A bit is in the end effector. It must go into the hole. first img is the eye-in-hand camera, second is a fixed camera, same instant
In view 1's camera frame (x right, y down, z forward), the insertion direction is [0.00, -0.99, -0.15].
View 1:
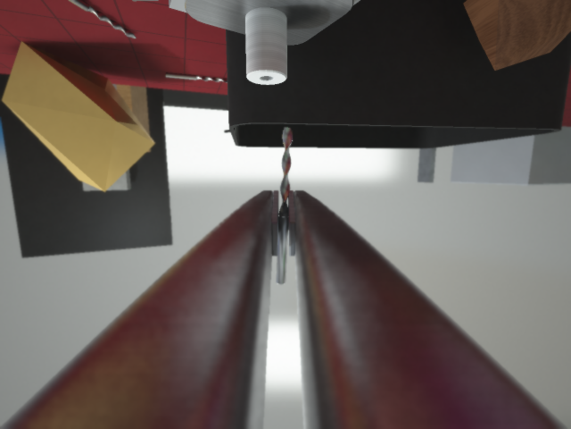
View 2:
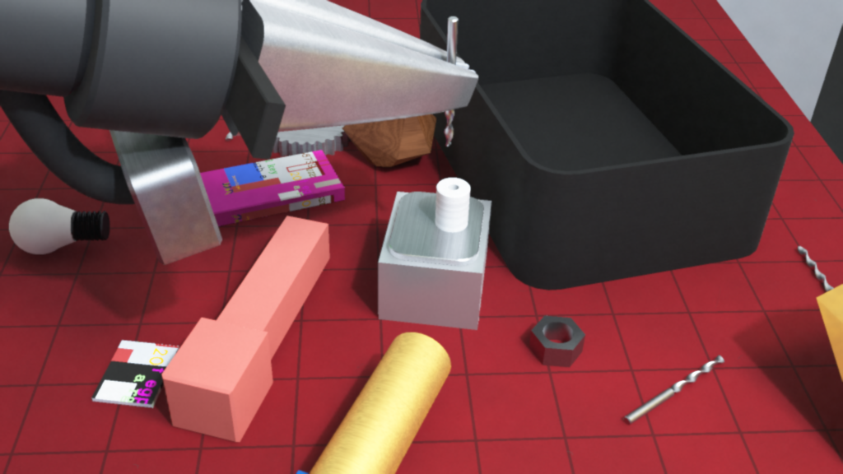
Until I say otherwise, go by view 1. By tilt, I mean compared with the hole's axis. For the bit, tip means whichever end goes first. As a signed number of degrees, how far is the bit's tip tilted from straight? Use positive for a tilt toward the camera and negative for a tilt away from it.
-2°
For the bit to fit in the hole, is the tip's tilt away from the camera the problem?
Yes
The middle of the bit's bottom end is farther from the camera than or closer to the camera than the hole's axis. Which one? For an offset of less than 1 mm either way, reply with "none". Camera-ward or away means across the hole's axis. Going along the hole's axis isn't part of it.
none
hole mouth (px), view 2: [453, 186]
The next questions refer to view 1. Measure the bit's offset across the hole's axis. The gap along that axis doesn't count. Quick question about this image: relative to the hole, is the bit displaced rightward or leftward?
It's displaced rightward.
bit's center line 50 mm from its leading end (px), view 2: [452, 35]
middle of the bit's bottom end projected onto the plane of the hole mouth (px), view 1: [287, 78]
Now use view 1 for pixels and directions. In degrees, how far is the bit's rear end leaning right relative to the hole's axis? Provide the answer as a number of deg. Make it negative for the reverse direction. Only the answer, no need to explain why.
-3
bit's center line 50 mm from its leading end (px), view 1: [281, 264]
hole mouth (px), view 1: [266, 78]
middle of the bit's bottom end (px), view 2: [448, 144]
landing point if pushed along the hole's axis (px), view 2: [446, 177]
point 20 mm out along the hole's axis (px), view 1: [267, 138]
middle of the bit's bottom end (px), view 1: [288, 128]
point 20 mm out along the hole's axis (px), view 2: [455, 146]
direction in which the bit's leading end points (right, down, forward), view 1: [0.05, -0.99, -0.11]
